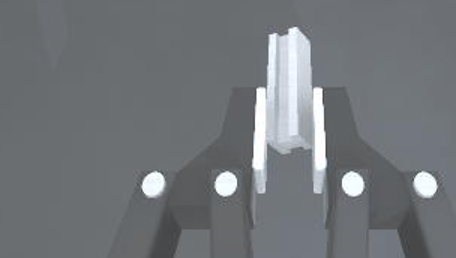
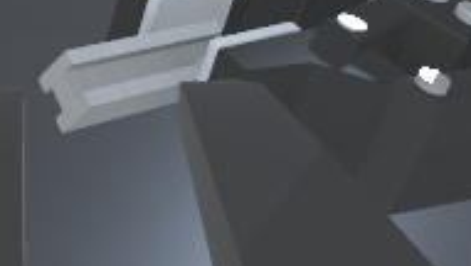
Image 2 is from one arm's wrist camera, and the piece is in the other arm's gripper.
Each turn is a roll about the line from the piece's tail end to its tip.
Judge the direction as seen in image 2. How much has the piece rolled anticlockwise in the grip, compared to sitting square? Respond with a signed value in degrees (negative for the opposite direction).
-28
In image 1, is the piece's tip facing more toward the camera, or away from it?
Away
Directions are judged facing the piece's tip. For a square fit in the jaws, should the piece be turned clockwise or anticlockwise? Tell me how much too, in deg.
Anticlockwise, 28°
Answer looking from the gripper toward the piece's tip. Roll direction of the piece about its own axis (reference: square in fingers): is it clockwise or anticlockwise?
Anticlockwise
